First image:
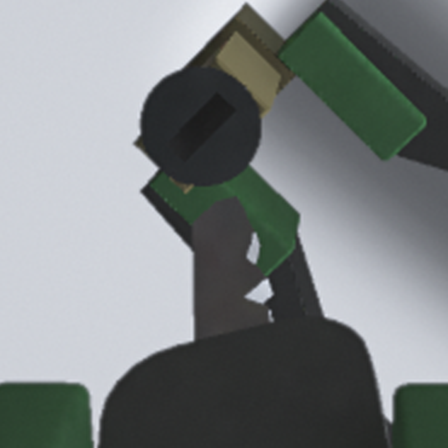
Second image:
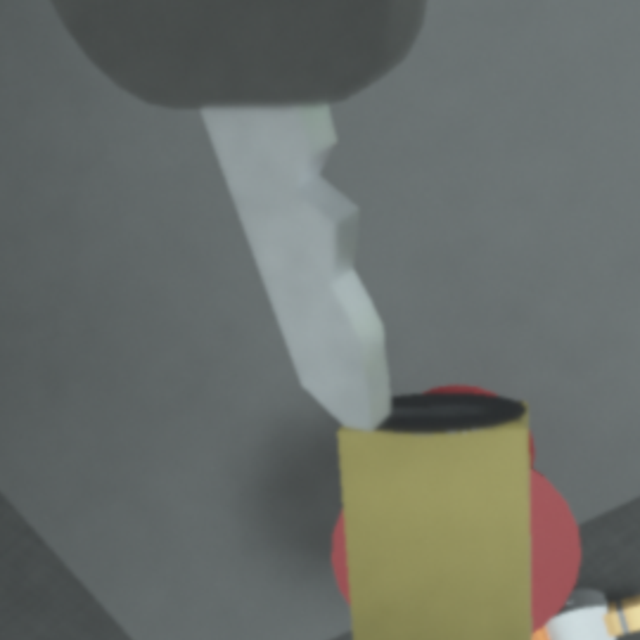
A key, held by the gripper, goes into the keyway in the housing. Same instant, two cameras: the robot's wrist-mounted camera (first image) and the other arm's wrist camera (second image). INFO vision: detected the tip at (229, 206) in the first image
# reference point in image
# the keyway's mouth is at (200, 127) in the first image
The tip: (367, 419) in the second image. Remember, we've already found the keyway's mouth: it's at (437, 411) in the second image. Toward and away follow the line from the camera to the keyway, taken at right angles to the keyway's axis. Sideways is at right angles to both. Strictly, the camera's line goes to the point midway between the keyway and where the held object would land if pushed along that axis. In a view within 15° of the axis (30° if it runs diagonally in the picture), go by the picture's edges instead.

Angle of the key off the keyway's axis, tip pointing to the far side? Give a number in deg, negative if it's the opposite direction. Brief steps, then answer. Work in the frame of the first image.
Tip at (229, 206)
30 mm back along its center line: (239, 401)
If it were straight, that would be at (195, 303)
The difference has a component of 83.1 px to the far side
At about 10.33 px/mm, that's 83.1 / 10.33 = 8.0 mm
Its back end leans asin(8.0 / 30) = 15° that way, so its tip points to the near side
So: -15
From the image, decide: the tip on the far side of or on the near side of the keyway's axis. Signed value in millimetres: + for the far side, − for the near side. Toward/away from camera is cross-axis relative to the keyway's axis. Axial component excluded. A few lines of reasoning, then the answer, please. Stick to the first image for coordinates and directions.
The first image: tip at (229, 206), keyway at (200, 127)
The second image: tip at (367, 419), keyway at (437, 411)
Let g be the gap along the axis, d the offset away from the first image's camera, and s the offset to the right in the first image
s ≈ 6.6 mm
In the first image it looks 6.2 mm out along the axis: 0.24 g + 0.96 d - 0.11 s = 6.2
In the second image it looks -0.4 mm out along the axis: 0.97 g - 0.06 d - 0.22 s = -0.4
Solving: g = 1.5 mm, d = 6.8 mm
So: +6.8
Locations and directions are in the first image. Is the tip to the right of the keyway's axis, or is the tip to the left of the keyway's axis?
right
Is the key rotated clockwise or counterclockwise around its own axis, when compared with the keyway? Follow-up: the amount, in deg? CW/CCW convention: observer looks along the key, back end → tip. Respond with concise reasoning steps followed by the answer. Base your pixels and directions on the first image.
Across its tip, its midline runs from (219, 208) to (239, 203)
Matched to the keyway, that would run from (222, 212) to (236, 199)
So it's rolled about 31° clockwise
So: clockwise, 31°
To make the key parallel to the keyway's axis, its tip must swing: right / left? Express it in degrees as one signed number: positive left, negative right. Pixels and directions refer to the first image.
-14
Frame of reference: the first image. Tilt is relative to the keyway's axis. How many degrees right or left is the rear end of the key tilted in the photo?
14° right.
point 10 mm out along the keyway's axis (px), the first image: (189, 147)
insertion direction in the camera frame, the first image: [0.04, -0.27, 0.96]
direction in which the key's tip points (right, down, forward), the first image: [-0.08, -0.58, 0.81]
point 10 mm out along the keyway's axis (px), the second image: (431, 282)
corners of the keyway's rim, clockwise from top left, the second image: (385, 408), (493, 407), (491, 415), (379, 416)
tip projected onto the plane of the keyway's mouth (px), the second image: (369, 440)
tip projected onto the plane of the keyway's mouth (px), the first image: (230, 202)
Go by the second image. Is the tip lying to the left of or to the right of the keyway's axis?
left
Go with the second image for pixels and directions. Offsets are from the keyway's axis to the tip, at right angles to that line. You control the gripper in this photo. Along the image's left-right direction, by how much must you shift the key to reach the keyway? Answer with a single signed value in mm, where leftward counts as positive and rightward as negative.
-5.2 mm
